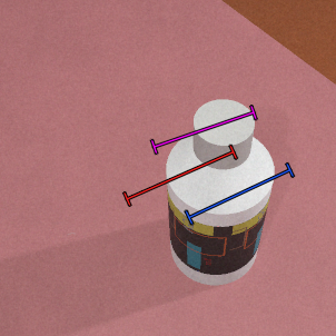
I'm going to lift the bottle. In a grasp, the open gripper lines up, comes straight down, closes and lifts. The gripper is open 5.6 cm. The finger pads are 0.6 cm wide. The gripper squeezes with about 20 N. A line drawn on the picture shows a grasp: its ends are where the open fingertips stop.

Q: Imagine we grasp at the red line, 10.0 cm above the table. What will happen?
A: A finger hits the bottle on the way in.
